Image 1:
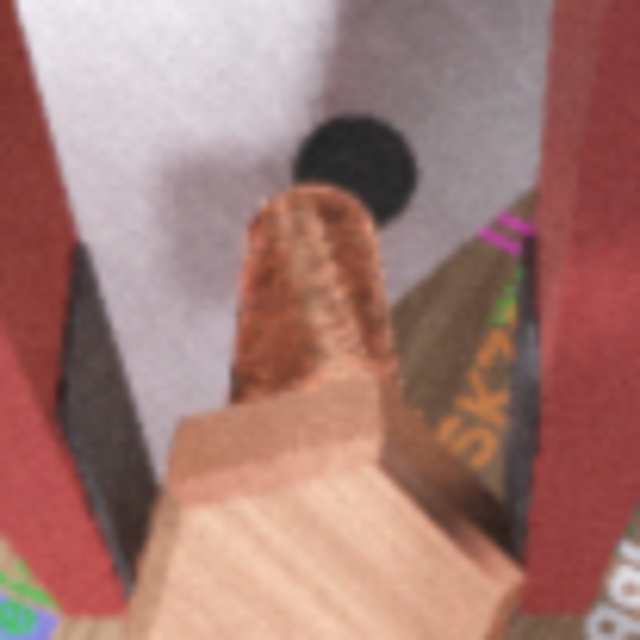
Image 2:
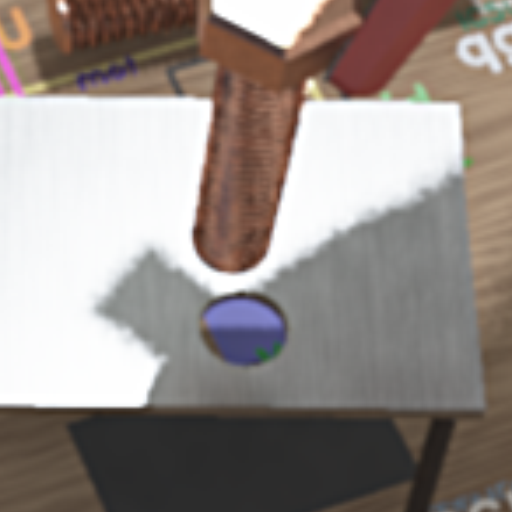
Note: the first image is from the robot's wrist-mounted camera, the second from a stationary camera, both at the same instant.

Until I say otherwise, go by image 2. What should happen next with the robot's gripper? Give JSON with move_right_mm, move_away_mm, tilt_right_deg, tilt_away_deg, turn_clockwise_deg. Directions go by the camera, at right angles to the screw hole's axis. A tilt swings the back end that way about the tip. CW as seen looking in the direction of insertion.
{"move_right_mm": 5.3, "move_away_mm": 1.4, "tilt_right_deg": -1, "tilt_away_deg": 6, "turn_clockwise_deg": 0}
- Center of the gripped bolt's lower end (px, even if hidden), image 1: [311, 245]
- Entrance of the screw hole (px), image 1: [354, 175]
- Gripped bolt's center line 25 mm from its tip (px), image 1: [312, 306]
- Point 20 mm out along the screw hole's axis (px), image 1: [348, 196]
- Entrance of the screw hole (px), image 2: [243, 327]
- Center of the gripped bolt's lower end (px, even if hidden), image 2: [230, 240]
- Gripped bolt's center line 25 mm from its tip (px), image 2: [242, 180]
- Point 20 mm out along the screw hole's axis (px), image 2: [253, 274]
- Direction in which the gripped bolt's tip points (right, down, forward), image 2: [-0.01, 0.45, 0.89]
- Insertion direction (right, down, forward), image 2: [-0.02, 0.55, 0.84]
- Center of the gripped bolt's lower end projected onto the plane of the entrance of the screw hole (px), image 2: [215, 329]
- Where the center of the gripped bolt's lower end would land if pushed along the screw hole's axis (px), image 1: [327, 203]
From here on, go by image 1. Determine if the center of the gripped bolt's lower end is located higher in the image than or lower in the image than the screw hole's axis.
Lower
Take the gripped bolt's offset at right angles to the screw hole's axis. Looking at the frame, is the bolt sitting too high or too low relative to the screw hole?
Too low
